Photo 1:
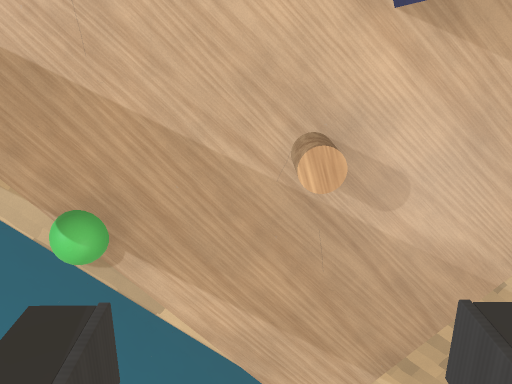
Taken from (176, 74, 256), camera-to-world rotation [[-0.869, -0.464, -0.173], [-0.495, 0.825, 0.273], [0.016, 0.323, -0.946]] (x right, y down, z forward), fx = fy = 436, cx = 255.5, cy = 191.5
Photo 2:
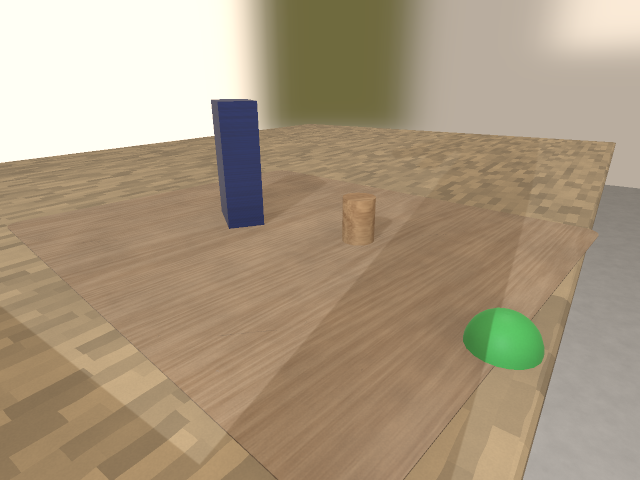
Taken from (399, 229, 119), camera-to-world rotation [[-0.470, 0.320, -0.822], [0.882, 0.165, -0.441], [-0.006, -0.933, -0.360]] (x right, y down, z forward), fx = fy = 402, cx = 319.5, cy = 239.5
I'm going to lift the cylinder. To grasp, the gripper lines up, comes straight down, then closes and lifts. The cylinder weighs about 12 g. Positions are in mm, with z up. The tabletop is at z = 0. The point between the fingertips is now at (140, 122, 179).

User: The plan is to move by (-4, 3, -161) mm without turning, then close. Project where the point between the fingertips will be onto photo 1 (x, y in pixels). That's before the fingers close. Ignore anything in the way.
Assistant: (266, 164)

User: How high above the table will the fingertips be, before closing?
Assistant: 18 mm

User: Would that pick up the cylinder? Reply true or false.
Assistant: false

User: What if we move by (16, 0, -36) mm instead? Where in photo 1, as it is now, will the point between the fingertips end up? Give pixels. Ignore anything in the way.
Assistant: (226, 236)

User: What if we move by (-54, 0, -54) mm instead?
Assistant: (404, 303)
